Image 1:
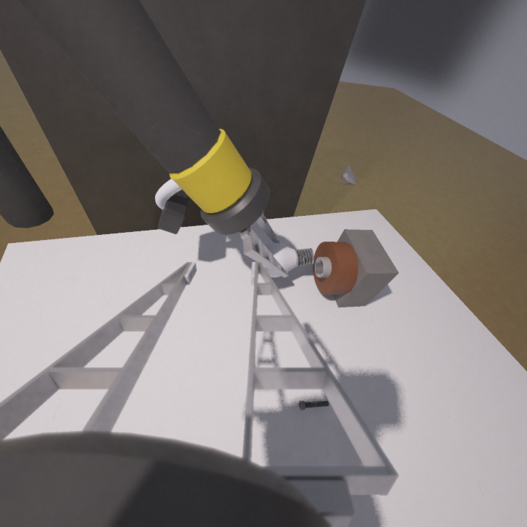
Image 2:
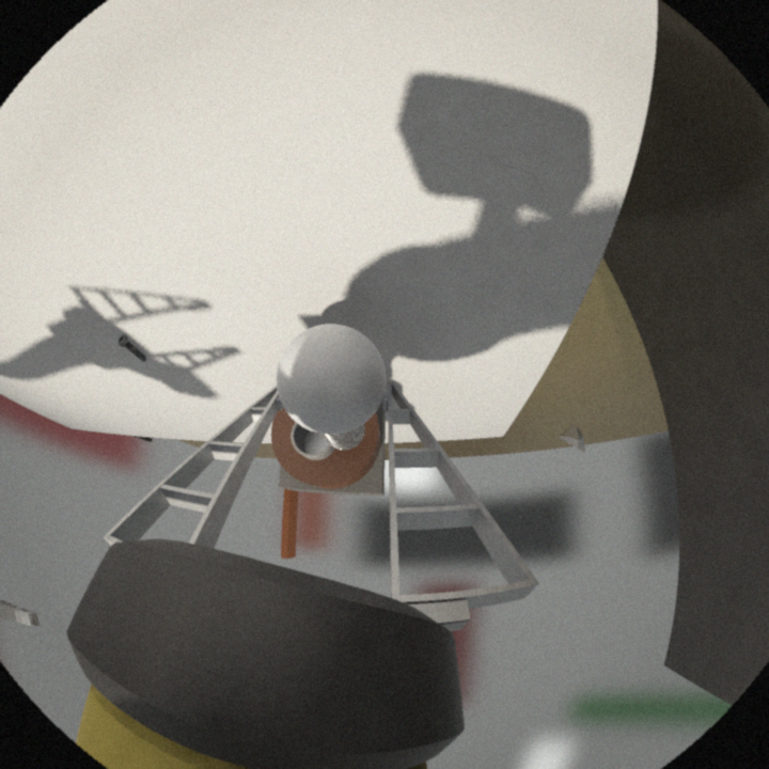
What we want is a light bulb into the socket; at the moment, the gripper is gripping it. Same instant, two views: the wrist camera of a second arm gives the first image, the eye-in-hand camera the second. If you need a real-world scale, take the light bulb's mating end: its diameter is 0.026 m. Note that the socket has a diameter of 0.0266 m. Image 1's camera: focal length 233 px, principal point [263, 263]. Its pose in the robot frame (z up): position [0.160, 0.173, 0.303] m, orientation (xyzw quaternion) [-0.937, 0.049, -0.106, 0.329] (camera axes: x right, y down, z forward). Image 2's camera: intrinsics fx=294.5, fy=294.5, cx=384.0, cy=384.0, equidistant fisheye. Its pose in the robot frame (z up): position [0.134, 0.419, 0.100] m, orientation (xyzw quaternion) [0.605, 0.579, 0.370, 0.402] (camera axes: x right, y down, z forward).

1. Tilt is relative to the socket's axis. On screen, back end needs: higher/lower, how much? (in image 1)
Higher, 6°
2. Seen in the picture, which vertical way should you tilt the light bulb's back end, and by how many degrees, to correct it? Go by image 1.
Up, 6°
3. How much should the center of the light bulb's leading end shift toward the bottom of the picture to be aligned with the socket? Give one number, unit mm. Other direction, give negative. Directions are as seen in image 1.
16.6
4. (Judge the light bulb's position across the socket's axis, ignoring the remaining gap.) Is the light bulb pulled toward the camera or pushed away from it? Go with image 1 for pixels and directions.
pushed
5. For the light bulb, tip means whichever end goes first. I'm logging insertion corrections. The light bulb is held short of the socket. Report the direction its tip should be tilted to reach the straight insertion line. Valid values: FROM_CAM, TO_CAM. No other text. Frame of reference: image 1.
FROM_CAM
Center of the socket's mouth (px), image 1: [318, 267]
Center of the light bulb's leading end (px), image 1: [312, 256]
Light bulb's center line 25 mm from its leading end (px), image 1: [295, 257]
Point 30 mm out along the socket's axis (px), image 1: [299, 267]
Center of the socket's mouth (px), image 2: [312, 434]
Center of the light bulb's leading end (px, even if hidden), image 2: [344, 432]
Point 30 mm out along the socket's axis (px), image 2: [298, 421]
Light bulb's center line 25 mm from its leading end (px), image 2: [339, 412]
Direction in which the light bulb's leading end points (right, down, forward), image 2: [0.00, 0.57, 0.82]
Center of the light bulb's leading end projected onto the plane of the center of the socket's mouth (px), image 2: [345, 433]
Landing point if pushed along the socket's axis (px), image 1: [314, 256]
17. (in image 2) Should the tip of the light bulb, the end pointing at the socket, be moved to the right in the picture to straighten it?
Yes
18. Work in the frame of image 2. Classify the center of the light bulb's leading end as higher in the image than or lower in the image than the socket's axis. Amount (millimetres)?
1.0 mm higher
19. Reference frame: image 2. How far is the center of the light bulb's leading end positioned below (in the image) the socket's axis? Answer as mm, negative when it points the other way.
-1.0
